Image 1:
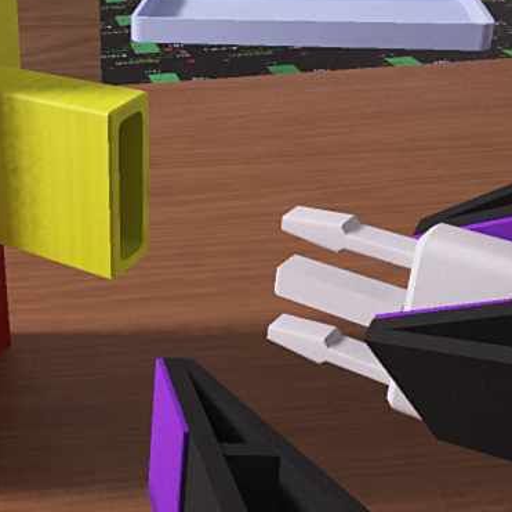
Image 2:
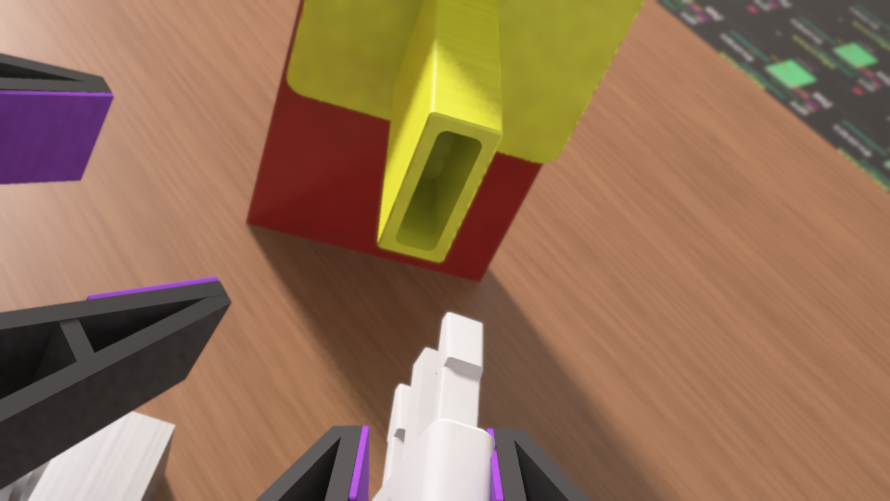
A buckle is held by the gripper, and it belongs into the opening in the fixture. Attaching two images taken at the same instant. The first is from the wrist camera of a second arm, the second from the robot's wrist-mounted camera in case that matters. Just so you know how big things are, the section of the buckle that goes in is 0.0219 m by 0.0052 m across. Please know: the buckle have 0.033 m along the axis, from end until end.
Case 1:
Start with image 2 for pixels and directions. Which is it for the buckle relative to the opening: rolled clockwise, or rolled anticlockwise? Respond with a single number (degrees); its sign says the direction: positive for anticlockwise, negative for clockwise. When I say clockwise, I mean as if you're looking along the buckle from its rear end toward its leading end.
-4
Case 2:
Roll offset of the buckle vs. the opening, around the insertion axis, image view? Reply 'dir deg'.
cw 4
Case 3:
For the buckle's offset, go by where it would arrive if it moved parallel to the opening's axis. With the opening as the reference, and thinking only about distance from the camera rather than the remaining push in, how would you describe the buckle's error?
Further from the camera than the target
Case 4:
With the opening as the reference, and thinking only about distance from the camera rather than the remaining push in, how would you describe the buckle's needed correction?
Closer to the camera
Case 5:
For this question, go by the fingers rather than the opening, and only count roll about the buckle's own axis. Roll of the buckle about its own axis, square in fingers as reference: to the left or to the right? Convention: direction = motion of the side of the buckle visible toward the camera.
Right
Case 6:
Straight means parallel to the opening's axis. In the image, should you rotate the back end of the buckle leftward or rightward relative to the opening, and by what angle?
Rightward, 3°
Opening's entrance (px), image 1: [131, 188]
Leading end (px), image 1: [282, 273]
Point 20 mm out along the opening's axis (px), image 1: [254, 219]
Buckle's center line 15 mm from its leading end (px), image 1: [386, 308]
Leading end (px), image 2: [437, 359]
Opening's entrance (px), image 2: [436, 194]
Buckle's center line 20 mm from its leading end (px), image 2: [424, 487]
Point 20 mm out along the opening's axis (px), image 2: [432, 292]
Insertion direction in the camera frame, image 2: [0.02, -0.70, 0.72]
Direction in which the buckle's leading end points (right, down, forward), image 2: [0.07, -0.70, 0.71]
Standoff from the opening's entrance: 23.0 mm
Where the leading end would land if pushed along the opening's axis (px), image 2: [441, 245]
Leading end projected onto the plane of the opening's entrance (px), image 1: [144, 233]
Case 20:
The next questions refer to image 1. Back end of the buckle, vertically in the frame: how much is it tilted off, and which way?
2°, down
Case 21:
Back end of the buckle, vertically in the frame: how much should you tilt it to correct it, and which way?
2°, up
